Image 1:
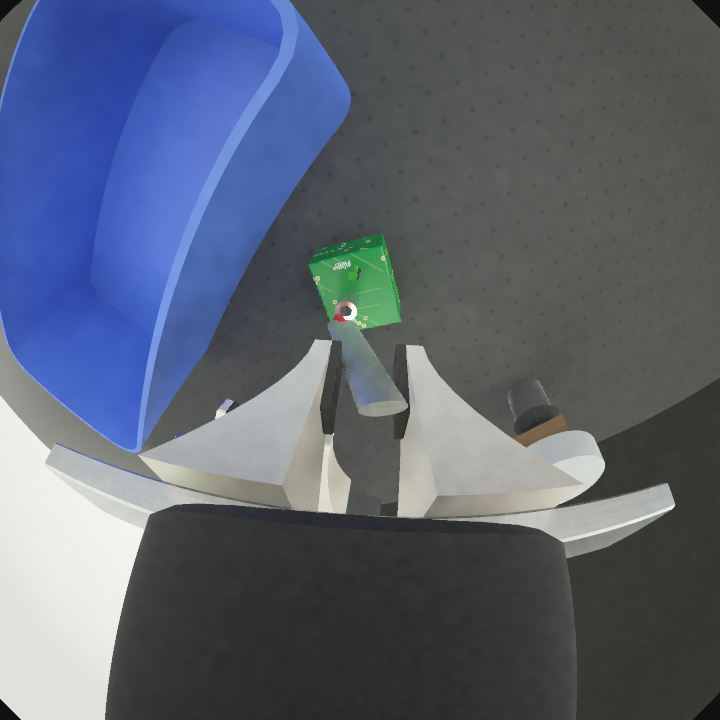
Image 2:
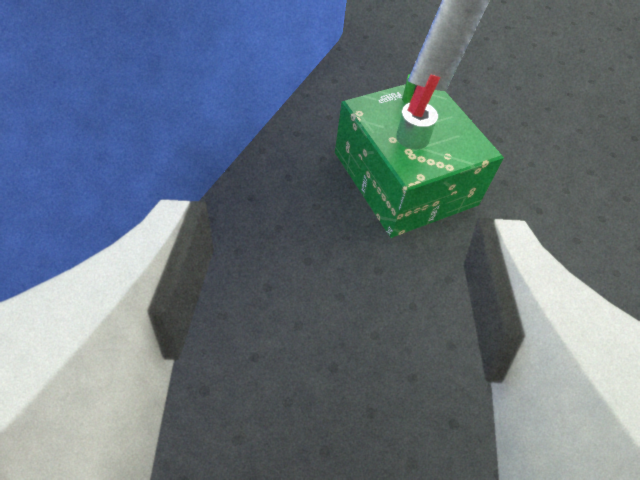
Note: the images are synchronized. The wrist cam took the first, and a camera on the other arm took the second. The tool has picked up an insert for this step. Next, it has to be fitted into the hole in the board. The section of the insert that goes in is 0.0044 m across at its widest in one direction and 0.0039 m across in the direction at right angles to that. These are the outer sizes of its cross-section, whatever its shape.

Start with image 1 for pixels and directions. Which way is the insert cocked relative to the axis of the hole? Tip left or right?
left
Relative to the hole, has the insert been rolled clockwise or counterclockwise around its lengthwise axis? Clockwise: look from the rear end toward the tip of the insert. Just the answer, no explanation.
clockwise
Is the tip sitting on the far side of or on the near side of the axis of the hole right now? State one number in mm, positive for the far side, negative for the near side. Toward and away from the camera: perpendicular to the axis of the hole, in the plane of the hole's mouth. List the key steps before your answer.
Image 1: tip at (338, 318), hole at (345, 311)
Image 2: tip at (414, 112), hole at (420, 113)
Let g be the gap along the axis, d the offset away from image 1's camera, and s the offset to the right in image 1
s ≈ -1.9 mm
In image 1 it looks 3.4 mm out along the axis: 0.5 g + 0.87 d + 0.01 s = 3.4
In image 2 it looks 0.0 mm out along the axis: 0.77 g - 0.62 d + 0.14 s = 0.0
Solving: g = 2.4 mm, d = 2.6 mm
Answer: 2.6
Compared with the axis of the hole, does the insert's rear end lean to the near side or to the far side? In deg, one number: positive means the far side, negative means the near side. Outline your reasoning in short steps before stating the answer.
Tip at (338, 318)
50 mm back along its center line: (369, 380)
If it were straight, that would be at (310, 423)
The difference has a component of 45.2 px to the near side
At about 2.95 px/mm, that's 45.2 / 2.95 = 15.3 mm
Its rear end leans asin(15.3 / 50) = 18° that way, so its tip points to the far side
Answer: -18
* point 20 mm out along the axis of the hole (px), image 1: (338, 341)
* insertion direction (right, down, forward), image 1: [0.09, -0.61, 0.78]
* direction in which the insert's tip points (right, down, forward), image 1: [-0.19, -0.39, 0.90]
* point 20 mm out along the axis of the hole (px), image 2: (442, 39)
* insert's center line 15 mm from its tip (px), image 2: (443, 49)
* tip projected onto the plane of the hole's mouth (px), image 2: (412, 120)
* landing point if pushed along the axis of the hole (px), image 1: (339, 315)
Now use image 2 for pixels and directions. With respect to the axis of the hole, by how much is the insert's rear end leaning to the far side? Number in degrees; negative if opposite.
20
